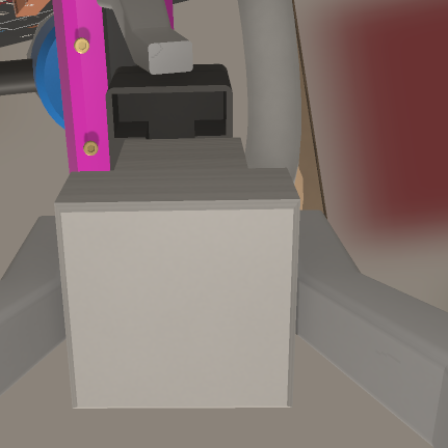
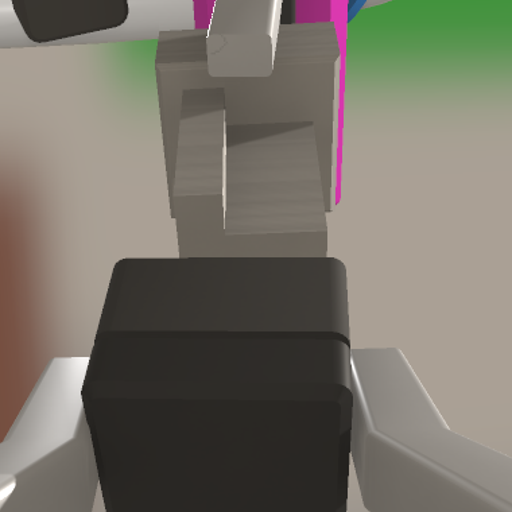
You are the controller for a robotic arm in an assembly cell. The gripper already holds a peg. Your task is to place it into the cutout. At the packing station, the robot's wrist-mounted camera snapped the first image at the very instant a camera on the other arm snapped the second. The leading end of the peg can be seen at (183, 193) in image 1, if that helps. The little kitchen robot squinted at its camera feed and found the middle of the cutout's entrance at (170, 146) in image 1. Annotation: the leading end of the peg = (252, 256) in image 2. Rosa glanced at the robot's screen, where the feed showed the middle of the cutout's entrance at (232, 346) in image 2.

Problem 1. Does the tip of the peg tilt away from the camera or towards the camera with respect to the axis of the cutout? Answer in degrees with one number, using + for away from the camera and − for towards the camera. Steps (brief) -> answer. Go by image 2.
Tip at (252, 256)
50 mm back along its center line: (249, 107)
If it were straight, that would be at (263, 109)
The difference has a component of 0.9 px towards the camera
At about 4.64 px/mm, that's 0.9 / 4.64 = 0.2 mm
Its rear end leans asin(0.2 / 50) = 0° that way
Final answer: 0
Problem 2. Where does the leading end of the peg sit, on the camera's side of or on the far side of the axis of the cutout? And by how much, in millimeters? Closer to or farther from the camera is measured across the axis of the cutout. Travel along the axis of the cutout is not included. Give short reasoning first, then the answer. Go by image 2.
Image 2: tip at (252, 256), cutout at (232, 346)
Image 1: tip at (183, 193), cutout at (170, 146)
Let g be the gap along the axis, d the offset away from image 2's camera, and s the offset to the right in image 2
s ≈ 1.9 mm
In image 2 it looks 14.6 mm out along the axis: 0.66 g - 0.75 d + 0.01 s = 14.6
In image 1 it looks 3.3 mm across the axis (right is positive): 0.98 d + 0.18 s = 3.3
Solving: g = 25.5 mm, d = 3.0 mm
Final answer: 3.0 mm to the far side
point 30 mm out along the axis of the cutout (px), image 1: (167, 195)
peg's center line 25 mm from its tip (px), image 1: (181, 240)
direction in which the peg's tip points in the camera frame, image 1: [0.03, -0.34, 0.94]
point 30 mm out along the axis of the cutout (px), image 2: (243, 223)
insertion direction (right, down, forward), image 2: [-0.08, 0.66, -0.75]
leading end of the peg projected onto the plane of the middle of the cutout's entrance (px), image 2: (244, 363)
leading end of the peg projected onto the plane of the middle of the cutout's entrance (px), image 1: (183, 152)
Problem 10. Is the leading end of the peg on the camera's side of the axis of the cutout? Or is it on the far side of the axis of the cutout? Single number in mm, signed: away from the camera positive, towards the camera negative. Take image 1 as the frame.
+1.4
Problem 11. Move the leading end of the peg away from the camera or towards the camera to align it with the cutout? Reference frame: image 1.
towards
